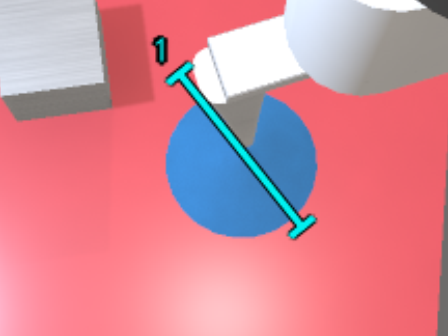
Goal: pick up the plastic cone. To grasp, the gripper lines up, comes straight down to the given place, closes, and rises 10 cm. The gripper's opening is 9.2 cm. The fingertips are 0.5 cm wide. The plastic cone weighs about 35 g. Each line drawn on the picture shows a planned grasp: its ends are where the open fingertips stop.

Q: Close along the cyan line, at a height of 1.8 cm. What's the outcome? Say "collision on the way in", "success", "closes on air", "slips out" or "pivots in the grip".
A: slips out
